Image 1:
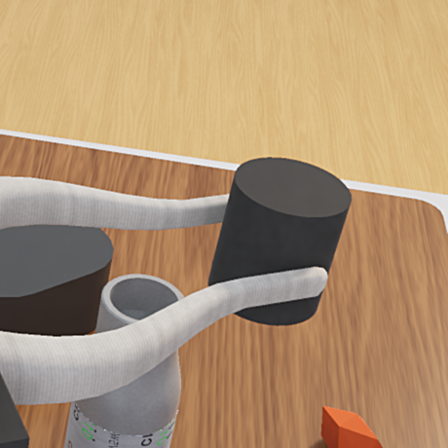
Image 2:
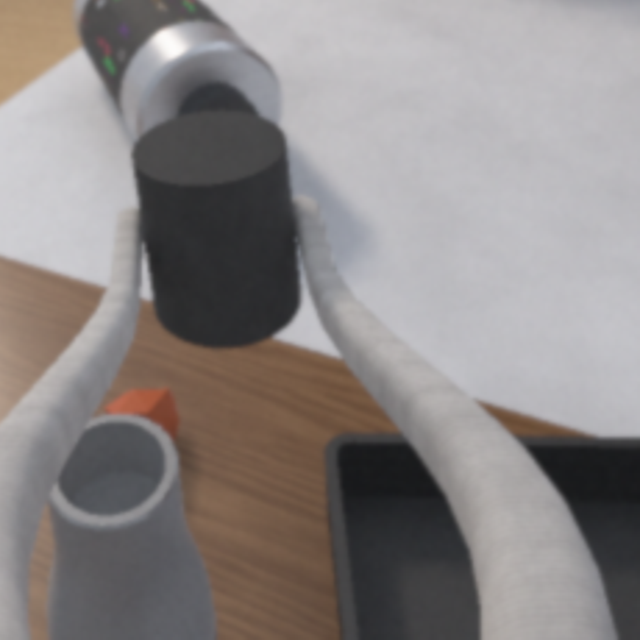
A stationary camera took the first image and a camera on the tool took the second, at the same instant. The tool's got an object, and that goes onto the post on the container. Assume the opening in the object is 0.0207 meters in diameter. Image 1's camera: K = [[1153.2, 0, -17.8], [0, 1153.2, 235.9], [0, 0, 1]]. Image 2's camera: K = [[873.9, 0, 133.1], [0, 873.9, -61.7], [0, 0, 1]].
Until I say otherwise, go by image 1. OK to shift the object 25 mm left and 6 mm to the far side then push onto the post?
Not yet. Swing the object's rear end 3° to the near side, pivoting on its leading end. Then make that move, and push it straight on.
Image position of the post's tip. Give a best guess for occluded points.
(144, 299)
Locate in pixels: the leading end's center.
(262, 293)
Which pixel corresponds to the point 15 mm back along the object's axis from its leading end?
(278, 235)
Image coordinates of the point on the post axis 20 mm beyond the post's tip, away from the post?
(157, 229)
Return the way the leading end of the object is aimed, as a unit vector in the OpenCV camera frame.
[-0.09, 0.83, 0.55]
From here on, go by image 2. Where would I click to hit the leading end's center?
(227, 298)
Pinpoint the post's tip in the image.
(111, 465)
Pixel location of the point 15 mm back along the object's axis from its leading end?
(216, 215)
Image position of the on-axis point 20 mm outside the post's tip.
(95, 352)
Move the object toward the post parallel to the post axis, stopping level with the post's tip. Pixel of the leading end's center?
(233, 369)
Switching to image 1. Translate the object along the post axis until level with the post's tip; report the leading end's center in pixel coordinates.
(249, 341)
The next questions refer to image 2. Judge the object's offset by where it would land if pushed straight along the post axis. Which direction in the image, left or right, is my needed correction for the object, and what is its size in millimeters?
Left, 20 mm
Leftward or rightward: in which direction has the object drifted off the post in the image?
Rightward
